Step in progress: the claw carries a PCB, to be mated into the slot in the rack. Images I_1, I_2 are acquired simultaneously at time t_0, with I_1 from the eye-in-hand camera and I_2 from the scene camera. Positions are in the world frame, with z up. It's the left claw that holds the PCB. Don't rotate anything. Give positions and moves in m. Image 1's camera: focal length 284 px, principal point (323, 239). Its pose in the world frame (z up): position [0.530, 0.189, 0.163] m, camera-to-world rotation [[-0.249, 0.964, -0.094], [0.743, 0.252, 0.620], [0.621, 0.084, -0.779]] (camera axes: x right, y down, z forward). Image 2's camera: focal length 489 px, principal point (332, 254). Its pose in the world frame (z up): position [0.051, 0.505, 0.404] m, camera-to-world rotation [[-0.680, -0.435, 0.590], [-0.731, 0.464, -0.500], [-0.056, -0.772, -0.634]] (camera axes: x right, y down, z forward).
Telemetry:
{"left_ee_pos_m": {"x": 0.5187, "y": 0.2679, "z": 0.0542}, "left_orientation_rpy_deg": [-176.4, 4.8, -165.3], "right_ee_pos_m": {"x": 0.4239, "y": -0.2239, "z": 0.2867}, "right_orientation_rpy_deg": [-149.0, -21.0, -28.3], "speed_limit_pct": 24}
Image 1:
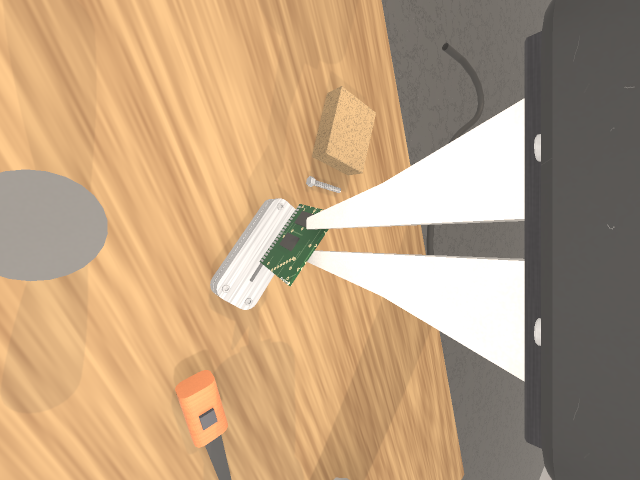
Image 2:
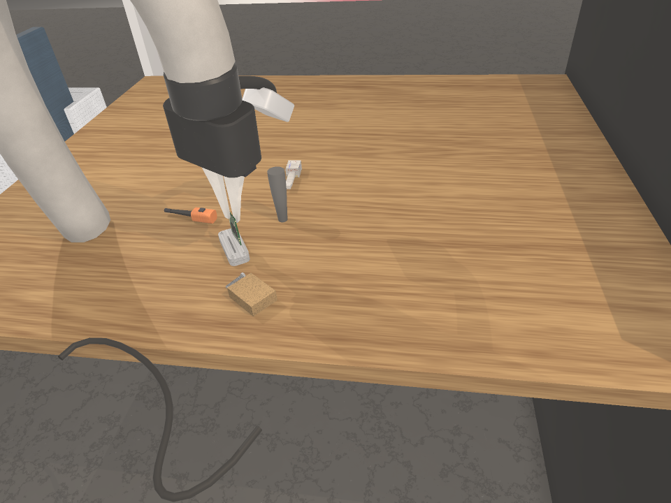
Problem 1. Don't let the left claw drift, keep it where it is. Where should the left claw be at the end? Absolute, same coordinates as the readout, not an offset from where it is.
{"x": 0.5187, "y": 0.2679, "z": 0.0542}
